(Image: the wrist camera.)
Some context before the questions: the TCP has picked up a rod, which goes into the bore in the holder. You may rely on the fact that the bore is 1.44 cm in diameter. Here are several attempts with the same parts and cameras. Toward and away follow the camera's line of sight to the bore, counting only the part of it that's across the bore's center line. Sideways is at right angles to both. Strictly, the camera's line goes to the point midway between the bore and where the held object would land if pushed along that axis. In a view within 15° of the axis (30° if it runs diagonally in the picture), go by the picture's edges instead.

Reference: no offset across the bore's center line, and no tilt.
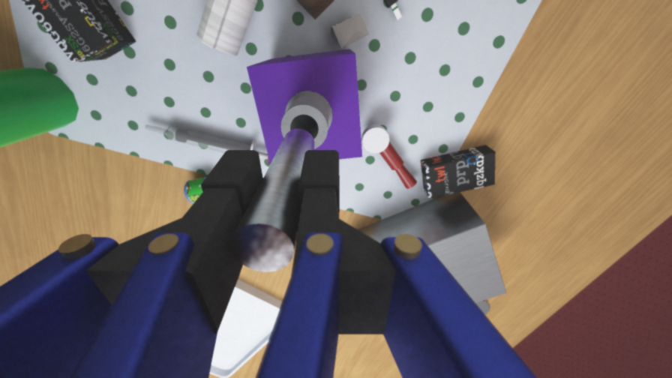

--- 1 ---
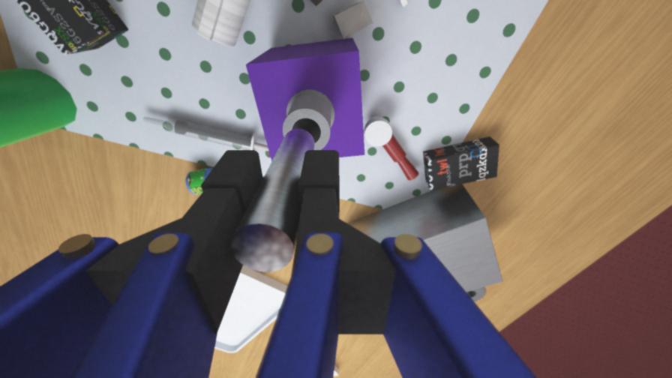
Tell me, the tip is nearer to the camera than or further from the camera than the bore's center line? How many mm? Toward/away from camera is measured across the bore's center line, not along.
Nearer, 2.1 mm

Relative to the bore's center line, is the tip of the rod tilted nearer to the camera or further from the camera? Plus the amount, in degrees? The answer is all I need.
Further, 5°
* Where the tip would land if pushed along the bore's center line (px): (303, 127)
